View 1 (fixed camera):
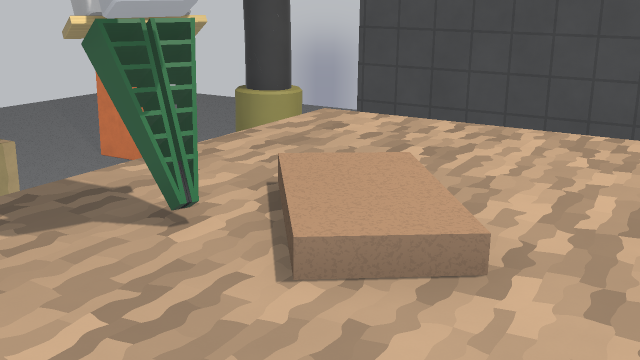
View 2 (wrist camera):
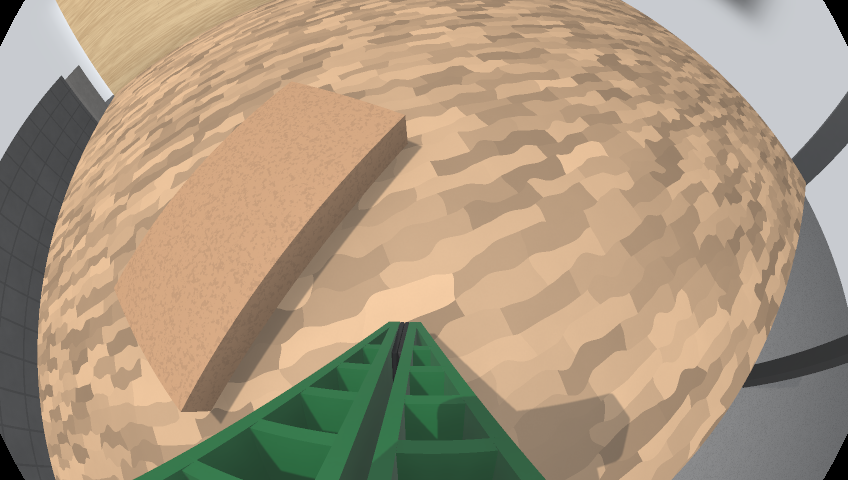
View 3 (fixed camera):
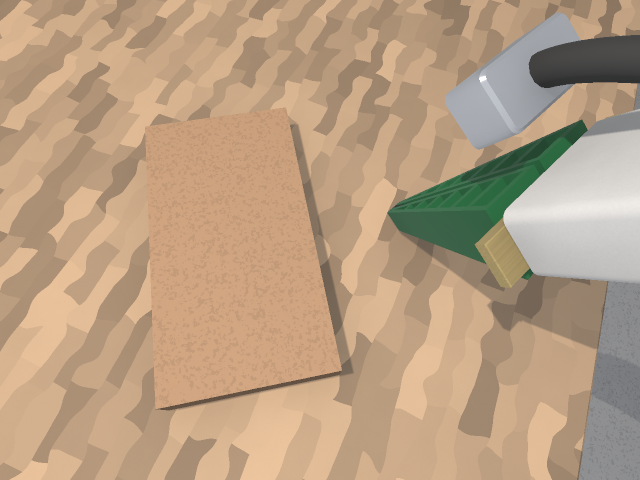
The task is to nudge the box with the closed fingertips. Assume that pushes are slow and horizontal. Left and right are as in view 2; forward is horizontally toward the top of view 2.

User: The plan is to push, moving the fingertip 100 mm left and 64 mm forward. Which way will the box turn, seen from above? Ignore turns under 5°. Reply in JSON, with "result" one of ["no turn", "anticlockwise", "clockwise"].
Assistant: {"result": "no turn"}

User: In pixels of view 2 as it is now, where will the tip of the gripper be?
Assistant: [236, 212]

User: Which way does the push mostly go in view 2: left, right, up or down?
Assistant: left

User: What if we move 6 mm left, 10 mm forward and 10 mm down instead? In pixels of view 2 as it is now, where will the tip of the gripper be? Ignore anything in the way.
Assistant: [394, 319]

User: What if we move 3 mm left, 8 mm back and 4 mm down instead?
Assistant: [397, 358]

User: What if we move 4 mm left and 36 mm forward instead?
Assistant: [397, 257]
